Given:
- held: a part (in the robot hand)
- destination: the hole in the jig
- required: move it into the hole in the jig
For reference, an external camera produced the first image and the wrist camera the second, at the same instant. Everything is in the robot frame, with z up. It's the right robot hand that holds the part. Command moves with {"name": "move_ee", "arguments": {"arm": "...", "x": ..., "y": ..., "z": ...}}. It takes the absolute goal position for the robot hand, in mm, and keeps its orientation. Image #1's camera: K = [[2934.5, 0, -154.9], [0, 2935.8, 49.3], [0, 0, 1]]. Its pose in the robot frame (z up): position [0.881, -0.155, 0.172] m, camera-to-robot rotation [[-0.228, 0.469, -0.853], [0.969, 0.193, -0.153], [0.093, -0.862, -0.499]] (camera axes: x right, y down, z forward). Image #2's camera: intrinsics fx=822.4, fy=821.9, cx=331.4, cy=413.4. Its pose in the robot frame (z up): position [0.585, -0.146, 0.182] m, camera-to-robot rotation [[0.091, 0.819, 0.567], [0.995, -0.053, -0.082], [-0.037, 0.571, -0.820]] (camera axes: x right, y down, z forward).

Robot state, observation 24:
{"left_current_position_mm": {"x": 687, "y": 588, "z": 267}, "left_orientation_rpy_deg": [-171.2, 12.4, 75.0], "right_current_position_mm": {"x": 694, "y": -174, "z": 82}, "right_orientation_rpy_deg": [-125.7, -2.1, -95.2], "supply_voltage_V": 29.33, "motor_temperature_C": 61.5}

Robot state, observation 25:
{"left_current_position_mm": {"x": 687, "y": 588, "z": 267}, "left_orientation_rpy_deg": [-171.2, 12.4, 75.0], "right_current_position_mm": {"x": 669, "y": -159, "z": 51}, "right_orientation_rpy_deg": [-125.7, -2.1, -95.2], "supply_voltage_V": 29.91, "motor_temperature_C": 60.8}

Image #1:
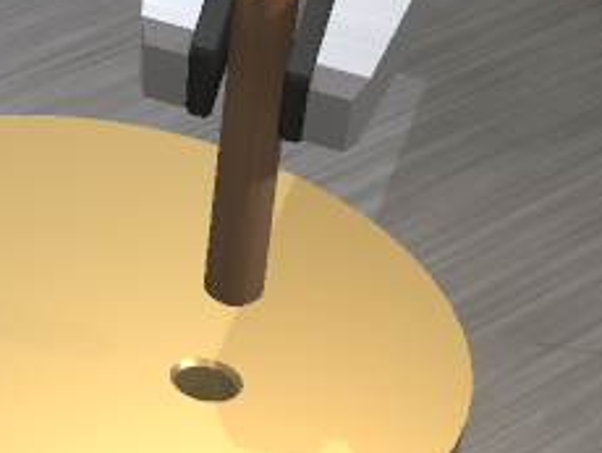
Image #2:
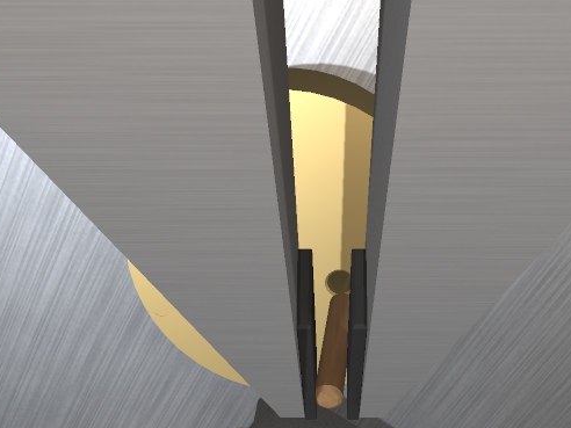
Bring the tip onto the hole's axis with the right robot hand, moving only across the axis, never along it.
{"name": "move_ee", "arguments": {"arm": "right", "x": 669, "y": -160, "z": 51}}

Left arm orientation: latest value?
[-171.2, 12.4, 75.0]

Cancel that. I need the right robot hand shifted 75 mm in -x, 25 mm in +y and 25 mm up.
{"name": "move_ee", "arguments": {"arm": "right", "x": 594, "y": -134, "z": 76}}
